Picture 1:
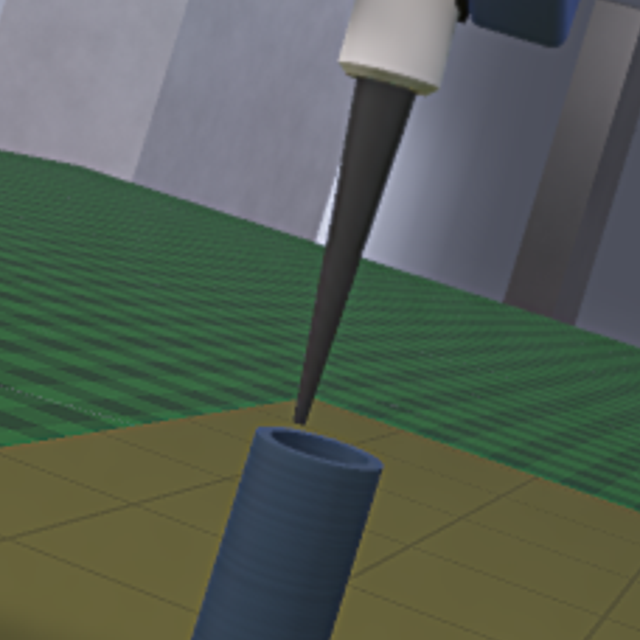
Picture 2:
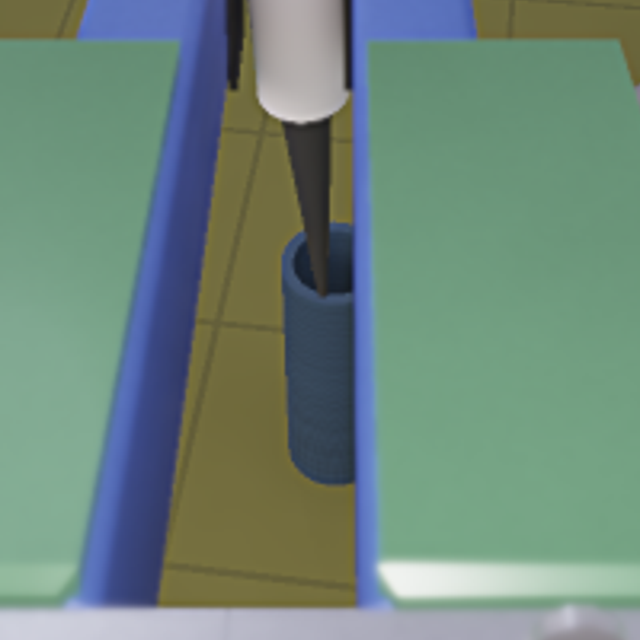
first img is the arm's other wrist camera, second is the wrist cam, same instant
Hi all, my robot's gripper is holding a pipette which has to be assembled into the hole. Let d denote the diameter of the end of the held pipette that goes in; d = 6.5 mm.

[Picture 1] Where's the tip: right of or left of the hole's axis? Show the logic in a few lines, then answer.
Tip at (299, 423), hole at (320, 447)
Gap along the axis ≈ 3.3 mm
Pushed straight in, it lands at (289, 453)
Its miss has a component of 27.5 px left
Scale that way ≈ 9.52 px/mm
Offset = 27.5 / 9.52 = 2.9 mm
Answer: left
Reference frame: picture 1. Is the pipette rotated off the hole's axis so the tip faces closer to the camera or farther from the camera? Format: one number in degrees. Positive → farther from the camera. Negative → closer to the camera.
-1
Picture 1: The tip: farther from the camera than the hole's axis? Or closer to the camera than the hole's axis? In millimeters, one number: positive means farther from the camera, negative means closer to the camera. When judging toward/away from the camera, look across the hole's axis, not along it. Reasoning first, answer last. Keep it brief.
Picture 1: tip at (299, 423), hole at (320, 447)
Picture 2: tip at (322, 294), hole at (334, 262)
Let g be the gap along the axis, d the offset away from picture 1's camera, and s the offset to the right in picture 1
s ≈ -2.9 mm
In picture 1 it looks 1.8 mm out along the axis: 0.98 g + 0.19 d = 1.8
In picture 2 it looks -4.1 mm out along the axis: 0.64 g + 0.76 d + 0.13 s = -4.1
Solving: g = 3.3 mm, d = -7.7 mm
Answer: -7.7
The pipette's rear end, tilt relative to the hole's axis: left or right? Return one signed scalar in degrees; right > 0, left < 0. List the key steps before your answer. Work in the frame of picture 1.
Tip at (299, 423)
30 mm back along its center line: (372, 141)
If it were straight, that would be at (385, 145)
The difference has a component of 13.5 px left
At about 9.73 px/mm, that's 13.5 / 9.73 = 1.4 mm
Its rear end leans asin(1.4 / 30) = 3° that way, so its tip points right
Answer: -3
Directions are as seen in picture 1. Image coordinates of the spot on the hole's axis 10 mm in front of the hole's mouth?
(347, 359)
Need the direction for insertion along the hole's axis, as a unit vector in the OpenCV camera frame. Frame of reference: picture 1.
[-0.29, 0.96, -0.01]
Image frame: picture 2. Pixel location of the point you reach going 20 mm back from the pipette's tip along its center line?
(313, 189)
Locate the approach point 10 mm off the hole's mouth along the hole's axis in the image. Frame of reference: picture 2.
(333, 213)
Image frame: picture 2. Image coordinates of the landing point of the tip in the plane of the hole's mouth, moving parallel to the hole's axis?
(323, 310)
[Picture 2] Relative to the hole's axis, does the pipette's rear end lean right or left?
left
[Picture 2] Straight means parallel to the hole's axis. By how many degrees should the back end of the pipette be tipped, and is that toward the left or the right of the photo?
3°, toward the right.
